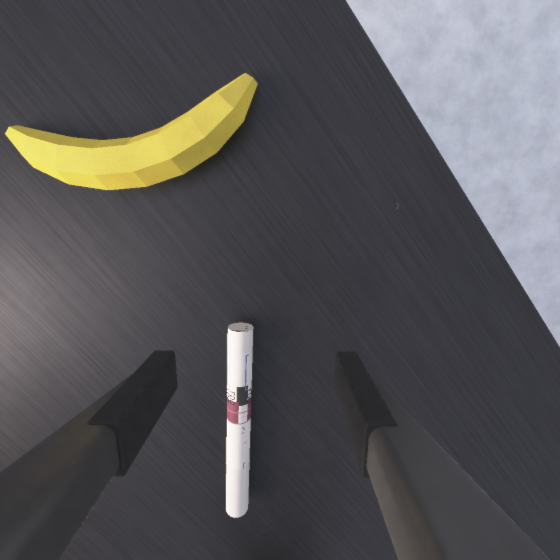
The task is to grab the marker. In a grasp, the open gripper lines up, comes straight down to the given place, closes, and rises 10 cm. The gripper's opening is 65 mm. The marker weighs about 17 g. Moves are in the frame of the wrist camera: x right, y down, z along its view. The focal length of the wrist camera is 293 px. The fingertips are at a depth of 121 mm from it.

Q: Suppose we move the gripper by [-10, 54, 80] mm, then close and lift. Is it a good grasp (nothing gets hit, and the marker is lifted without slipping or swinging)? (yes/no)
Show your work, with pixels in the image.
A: Open fingertips: [203, 412] and [298, 413]
Their height above the table: 6 mm
Way in: clear.
The fingers overlap it by 10 mm from their tips.
Width at the pads: 16 mm
Once gripped, the pads press on it head-on.
Weight: about 17 g
Center of mass: [238, 423], 7 mm horizontally from the middle of where it's gripped
The pads can hold that.
Answer: yes
